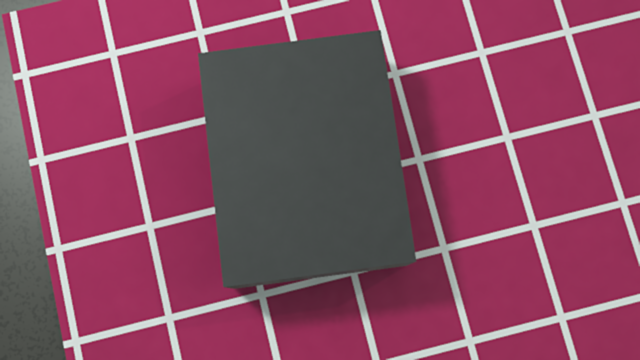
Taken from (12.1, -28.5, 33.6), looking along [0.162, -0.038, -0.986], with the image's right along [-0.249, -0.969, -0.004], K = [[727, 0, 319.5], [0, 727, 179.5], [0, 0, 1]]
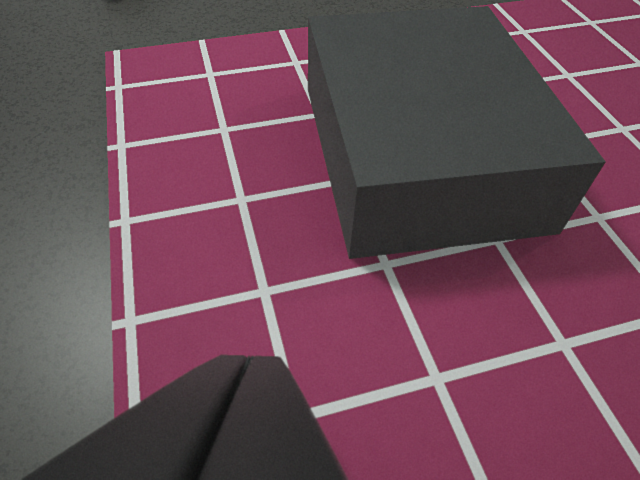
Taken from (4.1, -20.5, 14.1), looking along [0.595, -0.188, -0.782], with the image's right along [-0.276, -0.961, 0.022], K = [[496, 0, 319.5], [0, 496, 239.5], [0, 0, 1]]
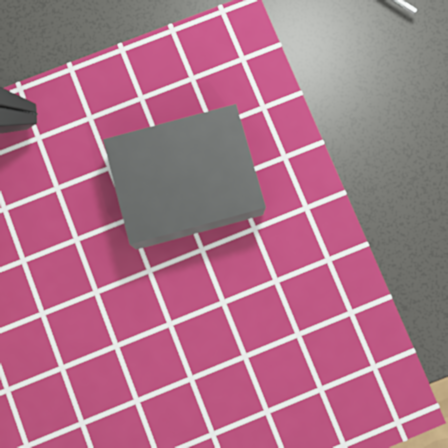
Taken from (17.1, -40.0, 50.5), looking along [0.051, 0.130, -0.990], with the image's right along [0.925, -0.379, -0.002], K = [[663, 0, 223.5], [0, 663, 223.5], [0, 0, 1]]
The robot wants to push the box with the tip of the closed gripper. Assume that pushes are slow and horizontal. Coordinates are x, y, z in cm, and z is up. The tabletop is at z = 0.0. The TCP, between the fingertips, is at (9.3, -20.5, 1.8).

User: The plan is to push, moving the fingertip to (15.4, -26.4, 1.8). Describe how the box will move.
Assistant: It slides along with almost no turn.

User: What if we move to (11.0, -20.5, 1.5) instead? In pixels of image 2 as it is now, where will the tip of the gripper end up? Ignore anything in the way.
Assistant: (240, 335)
